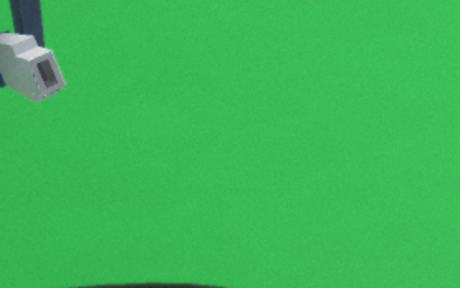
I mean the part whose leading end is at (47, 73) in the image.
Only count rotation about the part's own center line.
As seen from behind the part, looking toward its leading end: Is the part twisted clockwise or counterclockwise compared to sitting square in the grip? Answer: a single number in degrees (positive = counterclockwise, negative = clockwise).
-14
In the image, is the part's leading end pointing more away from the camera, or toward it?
toward
